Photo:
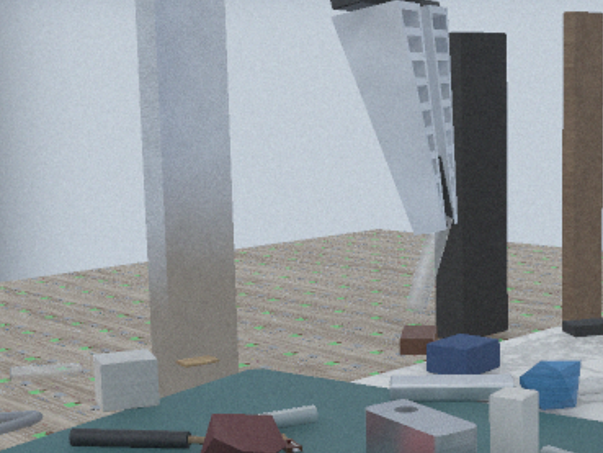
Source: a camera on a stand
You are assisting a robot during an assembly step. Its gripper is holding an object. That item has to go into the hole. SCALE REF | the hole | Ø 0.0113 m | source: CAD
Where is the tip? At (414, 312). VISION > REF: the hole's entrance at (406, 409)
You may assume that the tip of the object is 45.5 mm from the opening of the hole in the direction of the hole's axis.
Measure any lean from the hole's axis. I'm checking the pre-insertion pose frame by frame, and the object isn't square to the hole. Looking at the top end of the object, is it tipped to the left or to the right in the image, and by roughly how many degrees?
To the right, about 17°
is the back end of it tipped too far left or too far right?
right
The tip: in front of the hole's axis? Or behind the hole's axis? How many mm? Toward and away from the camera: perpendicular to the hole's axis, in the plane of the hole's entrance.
Hard to tell from this view: somewhere between 4.0 mm in front and 8.0 mm behind. A closer look or another angle would help.
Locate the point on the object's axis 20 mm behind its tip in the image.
(426, 271)
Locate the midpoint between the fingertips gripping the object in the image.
(436, 228)
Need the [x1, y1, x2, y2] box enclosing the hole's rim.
[394, 406, 418, 412]
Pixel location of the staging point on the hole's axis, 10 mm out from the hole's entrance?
(405, 388)
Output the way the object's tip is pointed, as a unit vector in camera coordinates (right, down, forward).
[-0.27, 0.95, 0.15]
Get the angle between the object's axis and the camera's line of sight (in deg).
79°
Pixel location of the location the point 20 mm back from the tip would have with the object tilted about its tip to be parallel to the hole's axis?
(413, 269)
